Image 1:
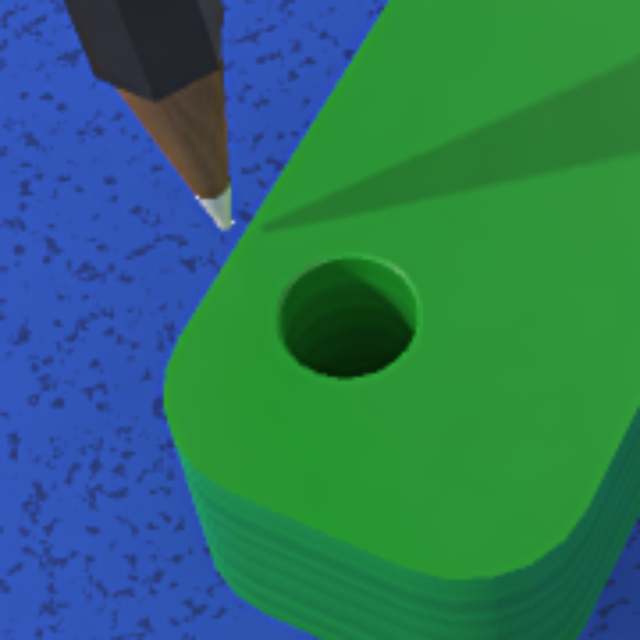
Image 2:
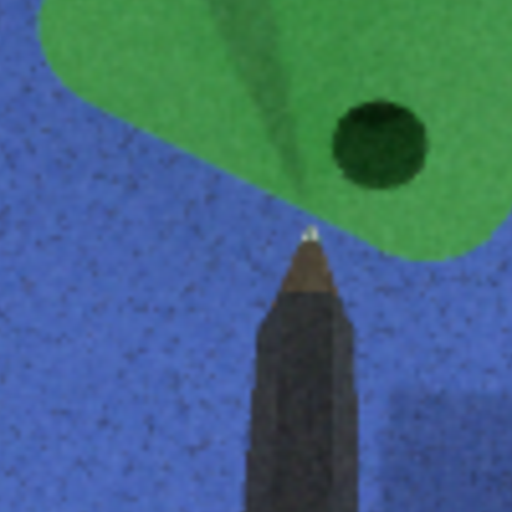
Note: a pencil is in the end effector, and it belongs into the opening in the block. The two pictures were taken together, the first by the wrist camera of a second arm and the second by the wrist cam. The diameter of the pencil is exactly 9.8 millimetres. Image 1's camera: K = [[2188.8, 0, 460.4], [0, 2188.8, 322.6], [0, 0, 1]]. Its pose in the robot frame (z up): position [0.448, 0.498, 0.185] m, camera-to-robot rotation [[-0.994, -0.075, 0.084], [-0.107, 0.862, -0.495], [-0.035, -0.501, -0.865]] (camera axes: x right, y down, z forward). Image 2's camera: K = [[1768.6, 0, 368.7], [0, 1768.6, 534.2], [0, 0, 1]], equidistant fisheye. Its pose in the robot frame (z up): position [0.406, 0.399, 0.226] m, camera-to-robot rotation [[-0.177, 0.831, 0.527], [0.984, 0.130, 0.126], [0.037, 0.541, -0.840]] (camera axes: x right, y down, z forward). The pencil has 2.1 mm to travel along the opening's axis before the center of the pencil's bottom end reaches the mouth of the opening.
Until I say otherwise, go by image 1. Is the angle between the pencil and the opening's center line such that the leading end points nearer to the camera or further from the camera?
Nearer
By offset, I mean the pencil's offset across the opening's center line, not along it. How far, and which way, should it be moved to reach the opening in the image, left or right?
7.7 mm right
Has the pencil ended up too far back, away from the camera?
Yes
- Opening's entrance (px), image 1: [348, 315]
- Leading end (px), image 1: [225, 224]
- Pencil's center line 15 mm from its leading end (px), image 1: [181, 104]
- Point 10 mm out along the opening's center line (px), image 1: [337, 243]
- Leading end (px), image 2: [311, 229]
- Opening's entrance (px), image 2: [379, 146]
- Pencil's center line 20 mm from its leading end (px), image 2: [307, 320]
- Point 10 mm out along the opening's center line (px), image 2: [383, 179]
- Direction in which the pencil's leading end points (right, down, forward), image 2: [-0.01, -0.60, 0.80]
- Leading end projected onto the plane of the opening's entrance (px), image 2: [311, 221]
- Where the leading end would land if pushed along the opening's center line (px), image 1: [229, 239]
